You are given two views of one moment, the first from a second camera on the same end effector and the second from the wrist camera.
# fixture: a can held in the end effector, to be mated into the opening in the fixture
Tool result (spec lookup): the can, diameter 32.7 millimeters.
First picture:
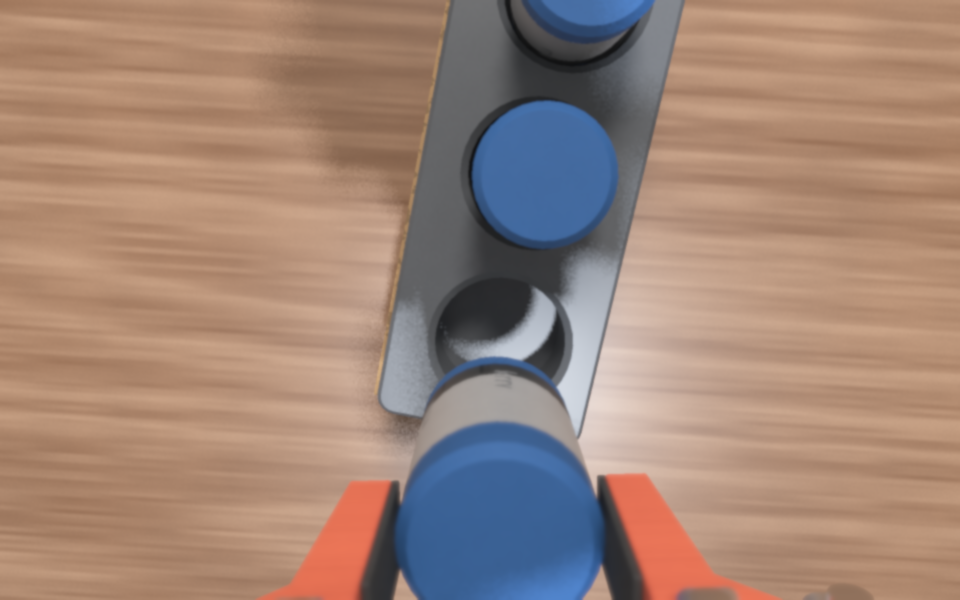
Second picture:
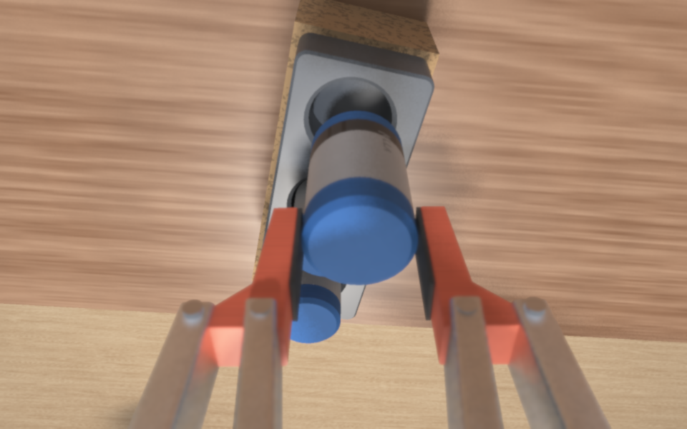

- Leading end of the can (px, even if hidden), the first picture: [495, 424]
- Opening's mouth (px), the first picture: [500, 343]
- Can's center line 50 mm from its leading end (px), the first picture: [499, 532]
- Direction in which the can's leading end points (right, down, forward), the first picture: [0.01, -0.18, 0.98]
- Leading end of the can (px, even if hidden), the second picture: [356, 149]
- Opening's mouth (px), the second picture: [350, 121]
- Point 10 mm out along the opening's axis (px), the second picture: [350, 132]
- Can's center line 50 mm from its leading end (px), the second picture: [359, 237]
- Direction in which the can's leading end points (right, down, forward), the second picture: [0.00, -0.60, 0.80]
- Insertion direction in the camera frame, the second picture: [0.00, -0.60, 0.80]
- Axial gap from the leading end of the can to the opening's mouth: 40.1 mm
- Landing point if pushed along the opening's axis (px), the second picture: [354, 102]
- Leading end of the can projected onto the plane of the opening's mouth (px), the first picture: [494, 375]
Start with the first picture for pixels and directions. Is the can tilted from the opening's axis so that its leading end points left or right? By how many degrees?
0°
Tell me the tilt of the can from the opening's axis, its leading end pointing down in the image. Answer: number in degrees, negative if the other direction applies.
0
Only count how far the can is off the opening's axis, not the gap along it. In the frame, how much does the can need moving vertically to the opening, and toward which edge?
8.9 mm, toward the top edge
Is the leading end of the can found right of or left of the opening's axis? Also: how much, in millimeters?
Left, 1.6 mm
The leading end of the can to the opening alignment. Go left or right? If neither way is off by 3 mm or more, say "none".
none
